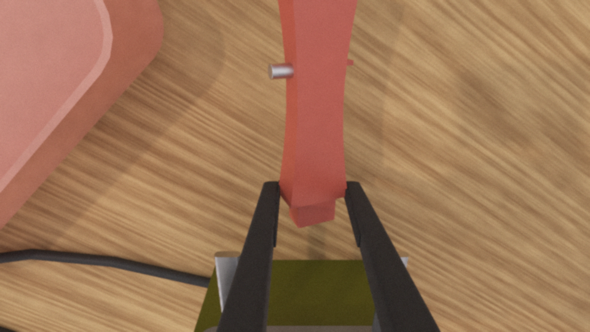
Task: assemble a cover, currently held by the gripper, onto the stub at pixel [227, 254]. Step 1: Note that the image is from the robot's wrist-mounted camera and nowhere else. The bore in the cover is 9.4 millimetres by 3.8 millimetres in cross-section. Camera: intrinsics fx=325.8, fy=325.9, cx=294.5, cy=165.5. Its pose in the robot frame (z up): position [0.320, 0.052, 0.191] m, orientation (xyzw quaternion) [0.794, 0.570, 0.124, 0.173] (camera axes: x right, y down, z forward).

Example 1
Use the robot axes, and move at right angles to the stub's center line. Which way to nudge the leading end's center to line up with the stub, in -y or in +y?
-y
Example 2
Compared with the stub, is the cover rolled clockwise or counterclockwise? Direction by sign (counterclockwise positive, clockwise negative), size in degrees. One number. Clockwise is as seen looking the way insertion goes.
23
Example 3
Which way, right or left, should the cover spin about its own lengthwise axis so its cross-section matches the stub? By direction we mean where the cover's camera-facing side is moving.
left
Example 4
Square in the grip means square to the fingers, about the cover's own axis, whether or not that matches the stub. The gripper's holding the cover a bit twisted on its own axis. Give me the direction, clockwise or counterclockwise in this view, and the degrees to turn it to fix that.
Clockwise, 23°
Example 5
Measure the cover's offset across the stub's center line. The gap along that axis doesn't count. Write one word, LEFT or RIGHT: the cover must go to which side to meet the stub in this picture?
LEFT
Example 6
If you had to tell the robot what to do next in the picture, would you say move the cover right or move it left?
I'd say move it left.
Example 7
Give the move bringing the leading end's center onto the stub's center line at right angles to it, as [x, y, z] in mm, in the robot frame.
[-9.2, -27.2, 18.6]
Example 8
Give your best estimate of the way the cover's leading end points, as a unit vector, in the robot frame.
[0.95, -0.32, 0.00]
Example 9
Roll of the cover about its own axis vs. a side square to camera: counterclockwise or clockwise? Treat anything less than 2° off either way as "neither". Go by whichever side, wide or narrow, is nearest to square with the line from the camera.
counterclockwise
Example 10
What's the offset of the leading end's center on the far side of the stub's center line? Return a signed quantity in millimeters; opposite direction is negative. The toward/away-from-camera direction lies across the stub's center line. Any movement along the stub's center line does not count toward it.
16
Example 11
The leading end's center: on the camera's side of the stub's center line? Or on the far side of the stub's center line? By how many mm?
far side, 16 mm
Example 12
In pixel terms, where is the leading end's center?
(311, 217)
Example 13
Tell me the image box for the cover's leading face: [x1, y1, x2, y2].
[288, 207, 335, 229]
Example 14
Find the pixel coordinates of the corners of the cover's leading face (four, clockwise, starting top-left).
(288, 215), (323, 207), (335, 219), (298, 229)
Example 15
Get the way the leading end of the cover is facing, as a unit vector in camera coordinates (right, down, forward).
[0.00, 0.91, 0.42]
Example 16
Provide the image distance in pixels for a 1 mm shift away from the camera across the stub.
2.0
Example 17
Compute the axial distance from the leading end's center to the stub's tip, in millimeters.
2 mm
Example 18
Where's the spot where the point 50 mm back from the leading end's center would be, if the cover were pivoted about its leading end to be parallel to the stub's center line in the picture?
(315, 84)
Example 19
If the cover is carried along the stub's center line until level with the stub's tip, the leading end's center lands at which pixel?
(311, 222)
